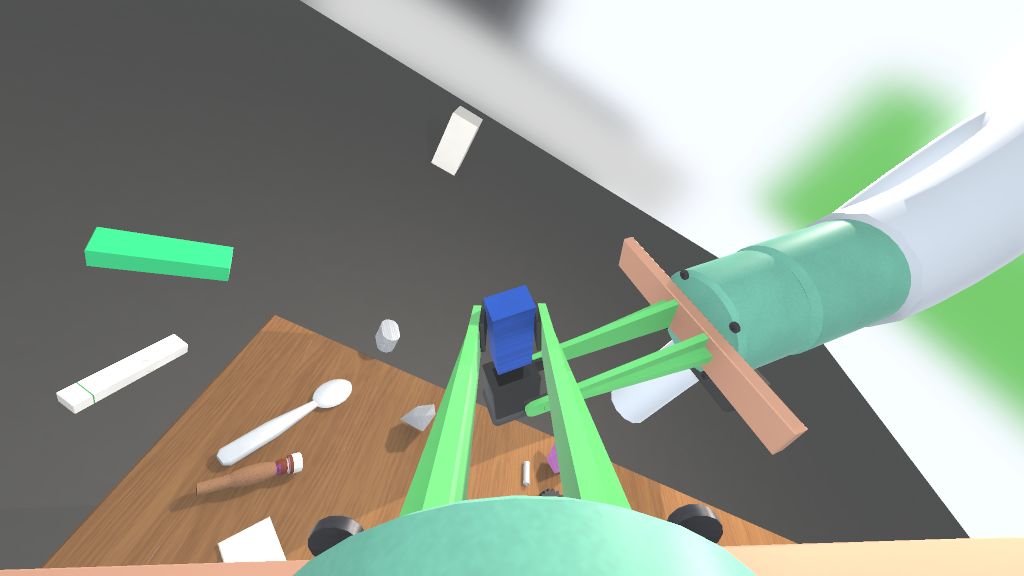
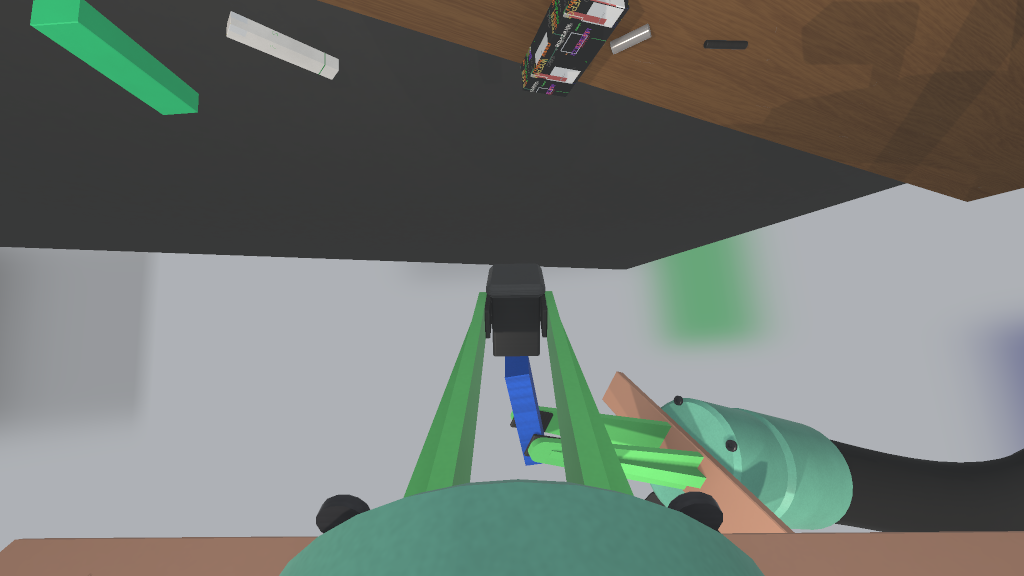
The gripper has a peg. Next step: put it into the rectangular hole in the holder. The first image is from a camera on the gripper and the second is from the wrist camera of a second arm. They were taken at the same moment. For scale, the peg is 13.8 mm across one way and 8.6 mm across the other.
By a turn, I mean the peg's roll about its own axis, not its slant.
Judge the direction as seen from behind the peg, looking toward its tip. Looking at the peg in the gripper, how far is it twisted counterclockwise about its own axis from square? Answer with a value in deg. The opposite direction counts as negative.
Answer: +19
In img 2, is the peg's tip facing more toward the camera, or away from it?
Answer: toward
